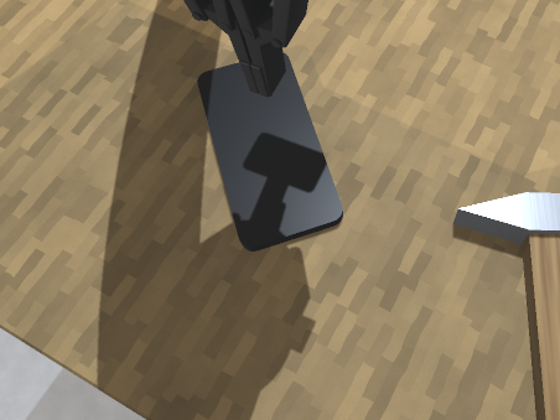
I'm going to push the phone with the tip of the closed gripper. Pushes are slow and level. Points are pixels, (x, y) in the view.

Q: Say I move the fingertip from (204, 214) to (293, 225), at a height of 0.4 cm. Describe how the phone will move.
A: It slides, and turns counterclockwise by about 30° (seen from above).
